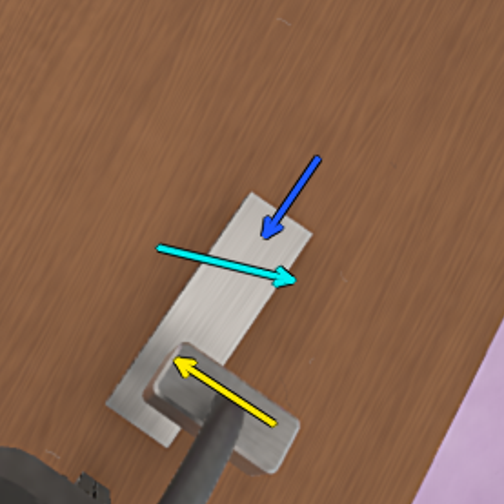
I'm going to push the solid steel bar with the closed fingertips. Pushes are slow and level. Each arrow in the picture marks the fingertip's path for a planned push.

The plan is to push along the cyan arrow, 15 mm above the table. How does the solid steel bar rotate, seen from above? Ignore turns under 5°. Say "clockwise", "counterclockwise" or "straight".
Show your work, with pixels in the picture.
The push goes from (159, 247) to (291, 280).
In the picture, it goes mostly right.
The center of mass is at (207, 318).
The push's line passes above the center of mass.
Pushing right, above the center of mass, turns it clockwise.
Answer: clockwise
